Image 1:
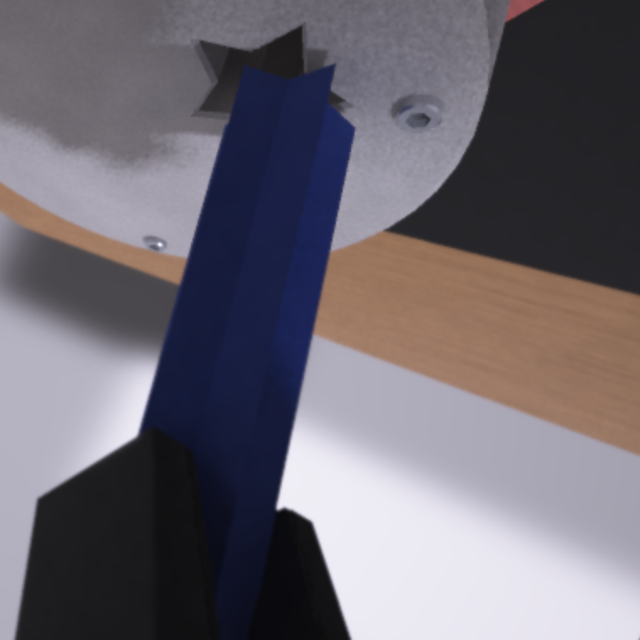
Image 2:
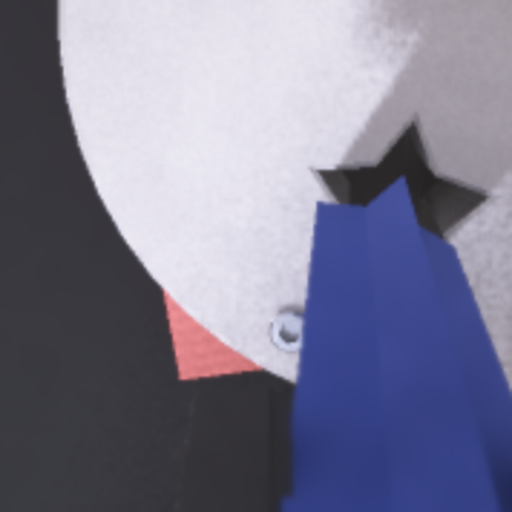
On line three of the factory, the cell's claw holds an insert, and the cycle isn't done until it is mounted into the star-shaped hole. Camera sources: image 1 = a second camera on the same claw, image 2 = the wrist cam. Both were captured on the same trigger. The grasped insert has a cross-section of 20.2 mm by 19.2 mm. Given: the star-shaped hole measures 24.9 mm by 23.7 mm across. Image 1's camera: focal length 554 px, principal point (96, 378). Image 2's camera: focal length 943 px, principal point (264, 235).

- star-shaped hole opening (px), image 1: (261, 91)
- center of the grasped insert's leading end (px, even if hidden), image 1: (289, 104)
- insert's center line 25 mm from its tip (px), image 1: (255, 242)
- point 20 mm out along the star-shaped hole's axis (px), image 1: (224, 200)
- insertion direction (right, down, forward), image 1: [0.33, -0.93, 0.17]
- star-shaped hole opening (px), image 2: (398, 212)
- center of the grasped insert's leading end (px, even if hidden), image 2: (377, 242)
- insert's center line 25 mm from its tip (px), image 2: (384, 303)
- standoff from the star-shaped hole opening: 2.2 mm
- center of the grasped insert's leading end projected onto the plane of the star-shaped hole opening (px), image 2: (377, 240)
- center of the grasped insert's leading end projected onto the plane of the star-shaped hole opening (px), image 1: (293, 93)
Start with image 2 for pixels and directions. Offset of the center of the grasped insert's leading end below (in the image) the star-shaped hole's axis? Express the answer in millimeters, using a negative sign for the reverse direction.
4.1
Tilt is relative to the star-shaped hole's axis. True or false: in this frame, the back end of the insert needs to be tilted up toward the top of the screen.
True
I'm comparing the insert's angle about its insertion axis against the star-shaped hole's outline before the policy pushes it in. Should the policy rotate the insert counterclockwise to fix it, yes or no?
Yes.
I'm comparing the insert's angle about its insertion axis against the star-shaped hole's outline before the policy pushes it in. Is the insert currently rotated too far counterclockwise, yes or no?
No.
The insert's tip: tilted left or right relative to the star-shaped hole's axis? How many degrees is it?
1° left
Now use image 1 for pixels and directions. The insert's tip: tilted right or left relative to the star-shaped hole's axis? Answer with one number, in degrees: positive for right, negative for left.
-3
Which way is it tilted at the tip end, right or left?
left
